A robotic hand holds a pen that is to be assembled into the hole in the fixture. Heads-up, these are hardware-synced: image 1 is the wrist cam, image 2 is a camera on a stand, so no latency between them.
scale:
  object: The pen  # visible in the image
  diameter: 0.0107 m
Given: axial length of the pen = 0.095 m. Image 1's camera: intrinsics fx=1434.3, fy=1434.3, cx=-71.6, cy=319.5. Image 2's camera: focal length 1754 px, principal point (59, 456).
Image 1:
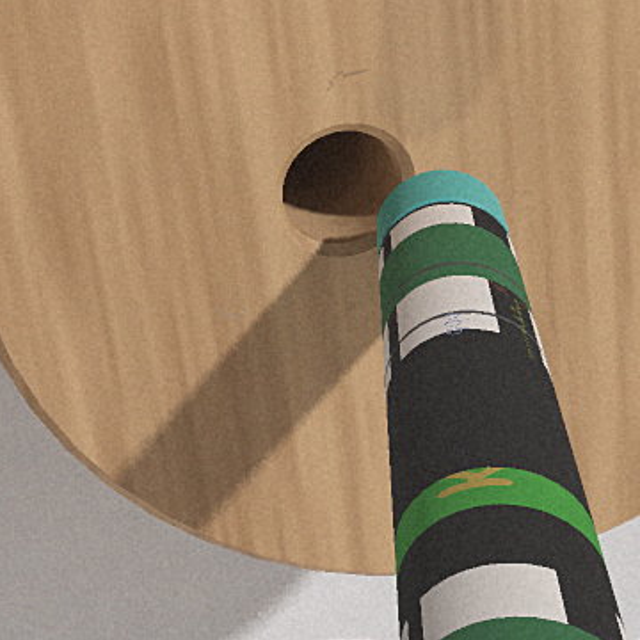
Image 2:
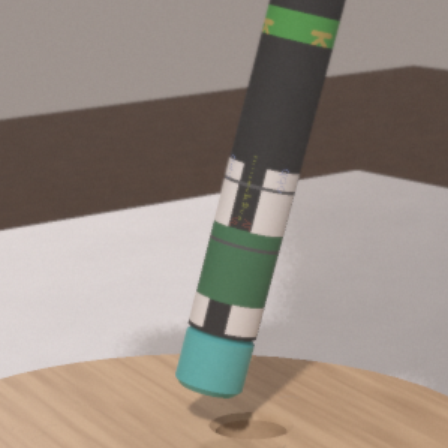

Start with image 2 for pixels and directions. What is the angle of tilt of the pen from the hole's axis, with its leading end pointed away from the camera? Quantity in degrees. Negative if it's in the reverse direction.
-5
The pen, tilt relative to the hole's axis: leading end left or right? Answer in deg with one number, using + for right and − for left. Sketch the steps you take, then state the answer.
Leading end at (207, 389)
50 mm back along its center line: (290, 67)
If it were straight, that would be at (206, 61)
The difference has a component of 83.6 px right
At about 6.88 px/mm, that's 83.6 / 6.88 = 12.2 mm
Its rear end leans asin(12.2 / 50) = 14° that way, so its leading end points left
Answer: -14
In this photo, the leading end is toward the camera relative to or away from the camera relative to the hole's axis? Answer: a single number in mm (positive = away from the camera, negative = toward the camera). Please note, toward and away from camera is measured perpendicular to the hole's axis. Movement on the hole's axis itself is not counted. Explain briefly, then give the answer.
Image 2: leading end at (207, 389), hole at (251, 425)
Image 1: leading end at (438, 223), hole at (344, 191)
Let g be the gap along the axis, d the offset away from image 2's camera, and s the offset to the right in image 2
s ≈ -6.9 mm
In image 2 it looks 5.6 mm out along the axis: 0.95 g + 0.32 d = 5.6
In image 1 it looks 4.5 mm across the axis (right is positive): -0.84 d - 0.54 s = 4.5
Solving: g = 6.2 mm, d = -0.9 mm
Answer: -0.9
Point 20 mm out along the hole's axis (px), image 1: (410, 270)
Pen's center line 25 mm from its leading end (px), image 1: (458, 338)
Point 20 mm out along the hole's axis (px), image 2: (252, 301)
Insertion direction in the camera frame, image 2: [0.03, 0.94, 0.34]
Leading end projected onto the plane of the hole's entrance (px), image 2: (207, 427)
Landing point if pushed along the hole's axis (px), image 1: (417, 200)
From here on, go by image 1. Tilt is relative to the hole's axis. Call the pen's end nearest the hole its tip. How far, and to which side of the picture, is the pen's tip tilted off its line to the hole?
15° to the right
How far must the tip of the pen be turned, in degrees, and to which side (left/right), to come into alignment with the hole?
15 degrees, left
